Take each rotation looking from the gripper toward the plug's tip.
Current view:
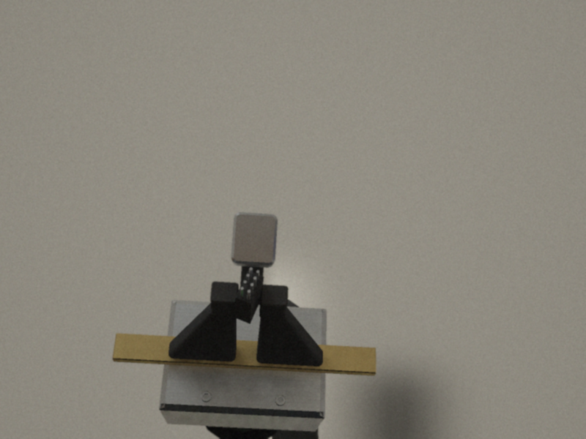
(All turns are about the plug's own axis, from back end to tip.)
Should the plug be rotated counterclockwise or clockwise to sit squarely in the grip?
clockwise
